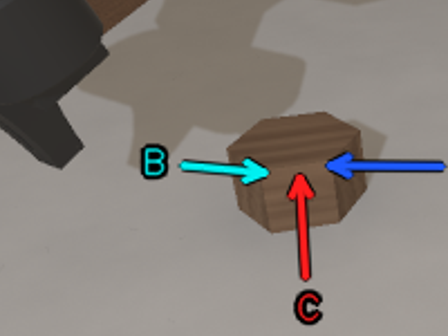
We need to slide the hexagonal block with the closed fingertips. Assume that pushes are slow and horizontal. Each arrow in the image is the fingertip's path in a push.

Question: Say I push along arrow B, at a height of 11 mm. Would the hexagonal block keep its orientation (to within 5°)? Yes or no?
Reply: Yes
